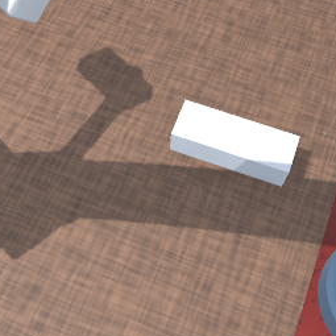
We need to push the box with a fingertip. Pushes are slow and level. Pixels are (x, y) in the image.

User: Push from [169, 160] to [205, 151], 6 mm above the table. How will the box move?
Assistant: It slides, and turns clockwise by about 15° (seen from above).
